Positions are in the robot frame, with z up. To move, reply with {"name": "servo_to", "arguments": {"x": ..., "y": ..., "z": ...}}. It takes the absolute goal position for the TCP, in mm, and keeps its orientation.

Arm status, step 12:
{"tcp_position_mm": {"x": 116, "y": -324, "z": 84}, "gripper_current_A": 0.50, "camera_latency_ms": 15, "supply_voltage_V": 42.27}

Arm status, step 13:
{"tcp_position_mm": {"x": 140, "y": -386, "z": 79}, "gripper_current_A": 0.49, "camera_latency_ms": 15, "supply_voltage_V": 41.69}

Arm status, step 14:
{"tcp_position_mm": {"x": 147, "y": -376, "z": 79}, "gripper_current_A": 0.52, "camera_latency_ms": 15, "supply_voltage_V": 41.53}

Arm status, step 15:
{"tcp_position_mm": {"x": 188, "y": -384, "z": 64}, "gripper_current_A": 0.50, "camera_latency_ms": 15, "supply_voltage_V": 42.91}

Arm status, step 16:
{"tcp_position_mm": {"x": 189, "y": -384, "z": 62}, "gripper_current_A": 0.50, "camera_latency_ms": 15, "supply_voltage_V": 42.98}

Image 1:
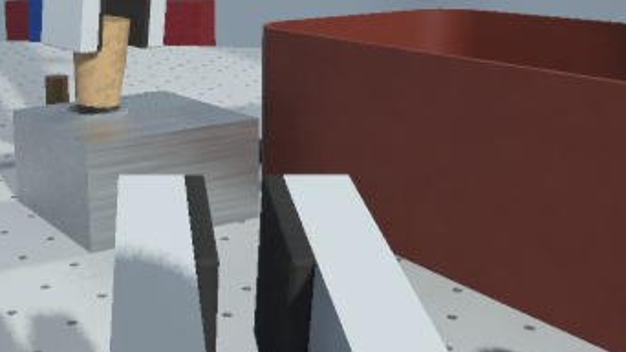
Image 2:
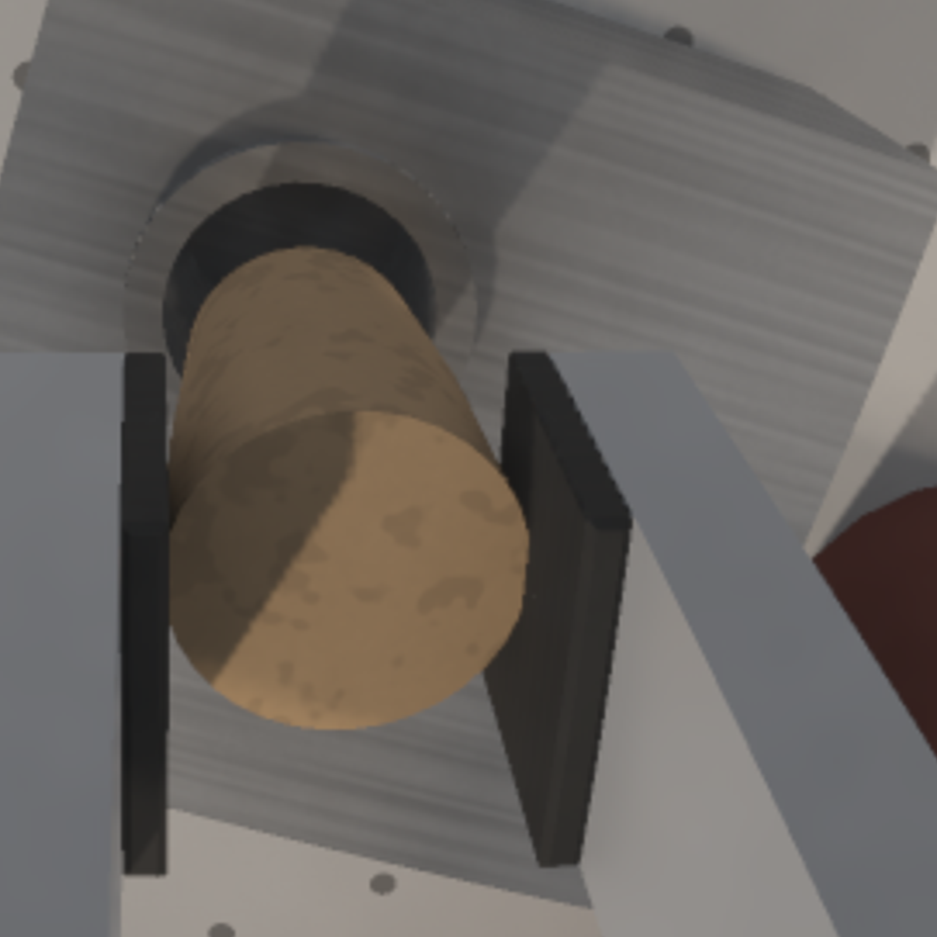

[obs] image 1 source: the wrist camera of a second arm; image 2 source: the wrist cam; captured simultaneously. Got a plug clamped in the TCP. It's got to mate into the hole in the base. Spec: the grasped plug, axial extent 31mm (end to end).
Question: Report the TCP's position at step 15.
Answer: {"x": 188, "y": -384, "z": 64}
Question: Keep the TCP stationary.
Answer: {"name": "servo_to", "arguments": {"x": 189, "y": -384, "z": 62}}
